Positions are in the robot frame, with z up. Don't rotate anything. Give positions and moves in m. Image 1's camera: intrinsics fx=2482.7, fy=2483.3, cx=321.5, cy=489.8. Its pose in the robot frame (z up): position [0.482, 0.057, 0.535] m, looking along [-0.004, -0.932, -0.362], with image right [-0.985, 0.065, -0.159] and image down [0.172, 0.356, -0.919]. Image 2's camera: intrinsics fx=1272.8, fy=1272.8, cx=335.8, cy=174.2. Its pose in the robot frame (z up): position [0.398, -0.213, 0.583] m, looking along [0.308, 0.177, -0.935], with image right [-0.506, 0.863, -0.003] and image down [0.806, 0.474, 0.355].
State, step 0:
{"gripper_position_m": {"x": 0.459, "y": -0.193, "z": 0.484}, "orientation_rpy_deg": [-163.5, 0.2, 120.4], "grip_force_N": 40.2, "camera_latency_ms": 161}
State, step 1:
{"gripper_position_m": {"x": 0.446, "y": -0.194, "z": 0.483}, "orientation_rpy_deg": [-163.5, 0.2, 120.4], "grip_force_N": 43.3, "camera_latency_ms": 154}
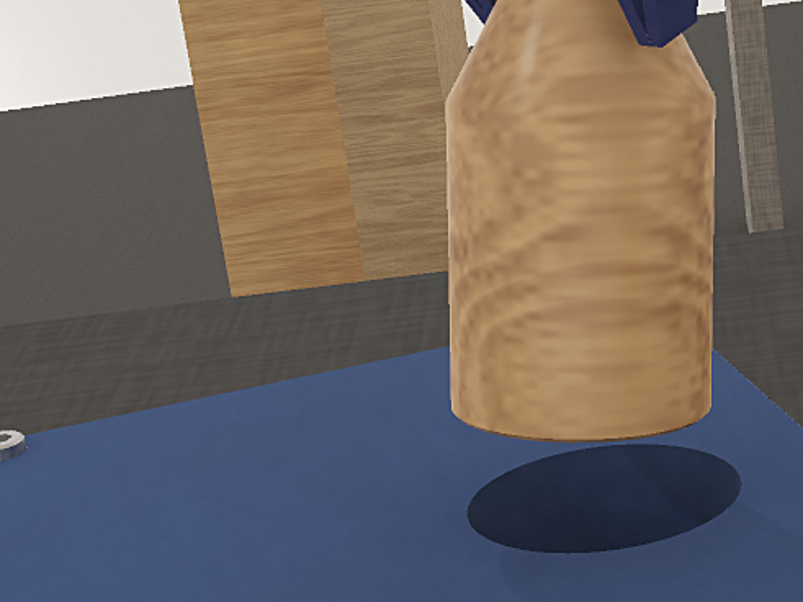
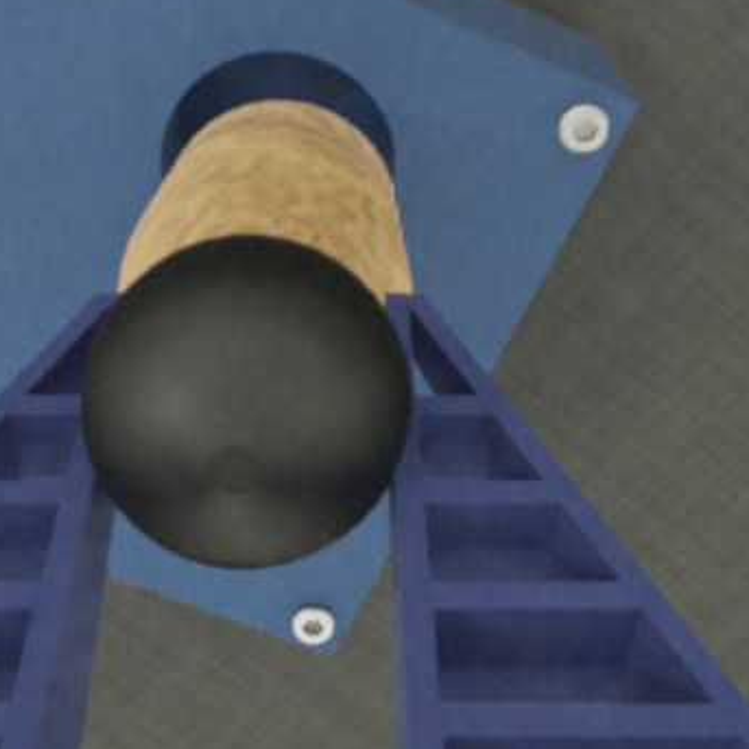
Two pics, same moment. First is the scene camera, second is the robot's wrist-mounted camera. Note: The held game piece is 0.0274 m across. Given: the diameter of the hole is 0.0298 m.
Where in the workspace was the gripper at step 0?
{"x": 0.459, "y": -0.193, "z": 0.484}
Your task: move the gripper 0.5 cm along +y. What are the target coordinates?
{"x": 0.446, "y": -0.189, "z": 0.483}
